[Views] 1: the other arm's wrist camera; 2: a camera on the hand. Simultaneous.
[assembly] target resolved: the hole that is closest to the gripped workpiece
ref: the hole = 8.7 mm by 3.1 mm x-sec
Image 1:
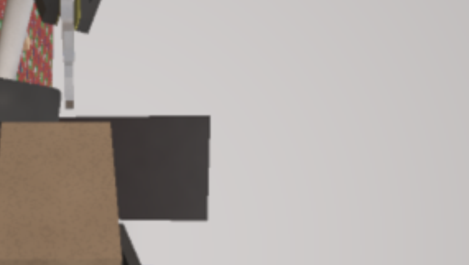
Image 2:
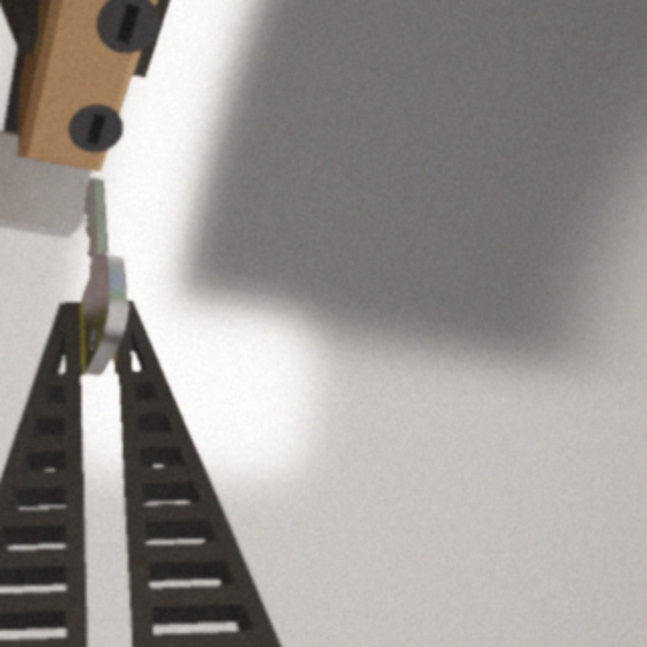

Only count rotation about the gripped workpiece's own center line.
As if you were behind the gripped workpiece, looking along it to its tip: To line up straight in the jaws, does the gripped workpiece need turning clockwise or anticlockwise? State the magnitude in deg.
19° anticlockwise

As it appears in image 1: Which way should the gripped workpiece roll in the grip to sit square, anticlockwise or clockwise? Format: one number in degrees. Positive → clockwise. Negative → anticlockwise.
+19

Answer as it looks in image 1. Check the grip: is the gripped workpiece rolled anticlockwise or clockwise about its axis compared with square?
anticlockwise
